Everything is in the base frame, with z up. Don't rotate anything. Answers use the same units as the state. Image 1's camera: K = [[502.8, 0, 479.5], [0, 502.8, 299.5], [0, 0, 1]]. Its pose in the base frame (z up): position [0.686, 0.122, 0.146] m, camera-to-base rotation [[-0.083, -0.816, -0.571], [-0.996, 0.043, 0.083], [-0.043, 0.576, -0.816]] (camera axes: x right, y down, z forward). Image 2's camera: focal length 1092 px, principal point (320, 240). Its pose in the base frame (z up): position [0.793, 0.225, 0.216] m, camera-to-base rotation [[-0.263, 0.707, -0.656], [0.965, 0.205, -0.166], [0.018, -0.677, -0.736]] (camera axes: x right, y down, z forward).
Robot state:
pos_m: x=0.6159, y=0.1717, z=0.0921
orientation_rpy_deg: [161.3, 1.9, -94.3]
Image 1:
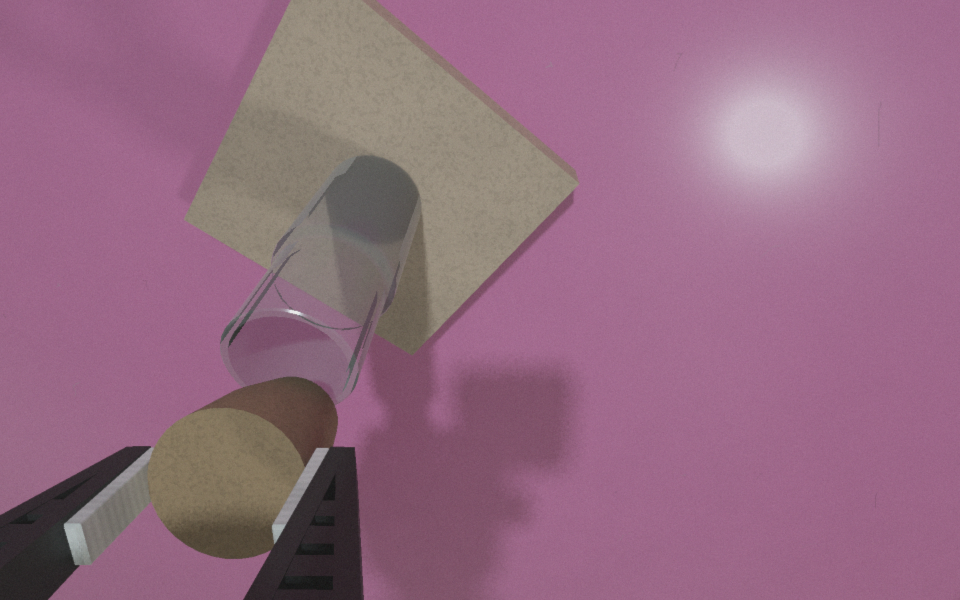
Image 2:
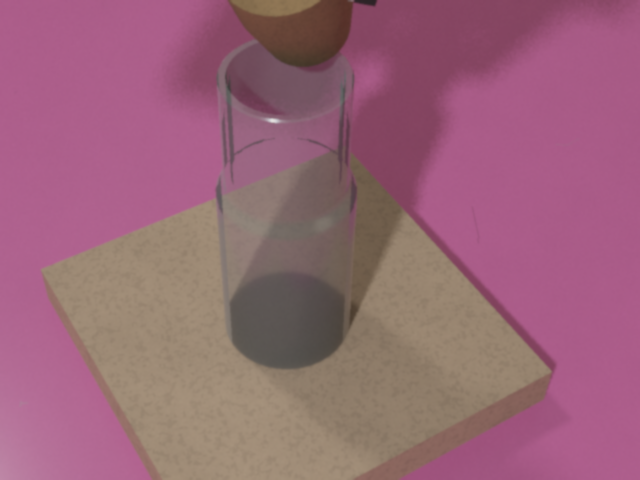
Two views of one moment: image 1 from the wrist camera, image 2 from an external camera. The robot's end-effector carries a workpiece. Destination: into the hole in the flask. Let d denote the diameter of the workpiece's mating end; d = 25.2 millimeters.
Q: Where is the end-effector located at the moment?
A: x=0.6159, y=0.1717, z=0.0921
